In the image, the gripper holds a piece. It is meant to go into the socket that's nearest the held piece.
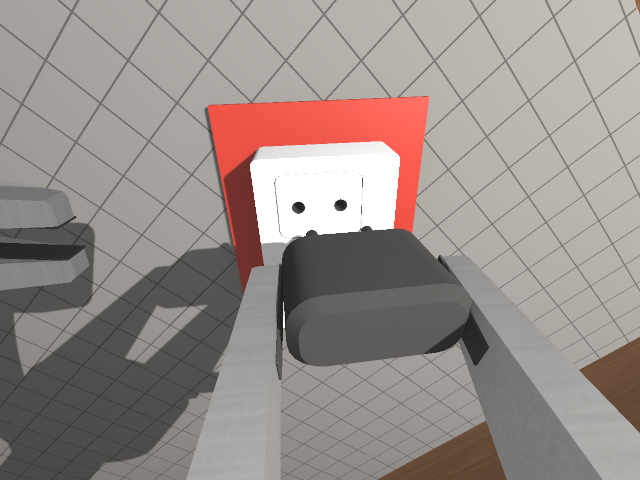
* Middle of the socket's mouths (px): (319, 206)
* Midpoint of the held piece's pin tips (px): (339, 232)
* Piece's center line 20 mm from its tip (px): (352, 262)
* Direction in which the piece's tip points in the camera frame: [-0.13, -0.44, 0.89]
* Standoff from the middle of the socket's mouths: 34.9 mm
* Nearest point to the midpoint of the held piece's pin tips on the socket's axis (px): (326, 245)
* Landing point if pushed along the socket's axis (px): (329, 196)
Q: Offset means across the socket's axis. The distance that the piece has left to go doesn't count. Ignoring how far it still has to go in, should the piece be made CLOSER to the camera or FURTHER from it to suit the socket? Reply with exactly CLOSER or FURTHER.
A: FURTHER
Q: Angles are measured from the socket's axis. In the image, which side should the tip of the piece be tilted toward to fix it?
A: Right
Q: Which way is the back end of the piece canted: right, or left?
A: It's canted right.
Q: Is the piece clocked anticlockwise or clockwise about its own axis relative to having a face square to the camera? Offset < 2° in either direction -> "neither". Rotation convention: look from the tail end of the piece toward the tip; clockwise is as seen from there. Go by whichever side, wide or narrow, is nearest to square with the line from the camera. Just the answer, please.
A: Clockwise
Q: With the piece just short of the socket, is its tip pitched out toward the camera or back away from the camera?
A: Back away from the camera
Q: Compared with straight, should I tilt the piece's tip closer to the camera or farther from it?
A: Closer to the camera.
